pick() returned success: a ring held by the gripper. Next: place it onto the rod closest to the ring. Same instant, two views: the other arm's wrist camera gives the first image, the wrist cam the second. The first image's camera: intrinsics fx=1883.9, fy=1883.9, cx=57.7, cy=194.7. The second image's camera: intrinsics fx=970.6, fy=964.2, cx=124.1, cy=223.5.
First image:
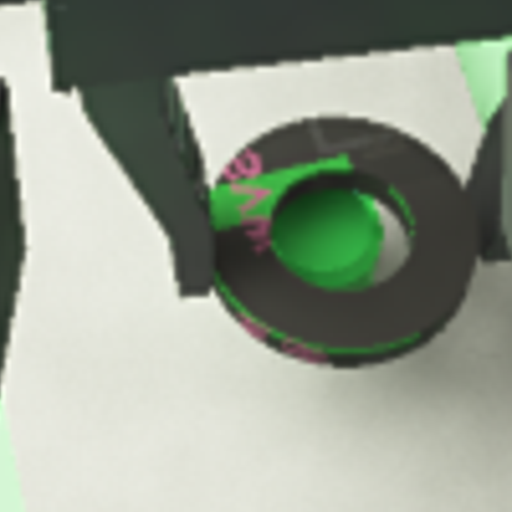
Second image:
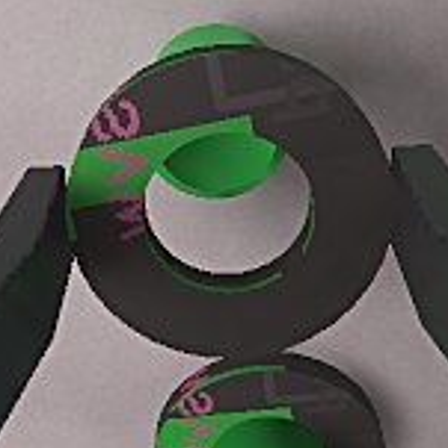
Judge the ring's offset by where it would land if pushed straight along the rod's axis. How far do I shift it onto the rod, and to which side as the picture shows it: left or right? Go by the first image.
3.4 mm to the left
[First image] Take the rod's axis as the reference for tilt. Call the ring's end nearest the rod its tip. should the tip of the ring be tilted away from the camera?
yes
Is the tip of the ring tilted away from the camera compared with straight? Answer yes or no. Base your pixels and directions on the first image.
no
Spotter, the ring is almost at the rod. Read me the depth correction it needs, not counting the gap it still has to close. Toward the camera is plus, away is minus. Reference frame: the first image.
-6.1 mm
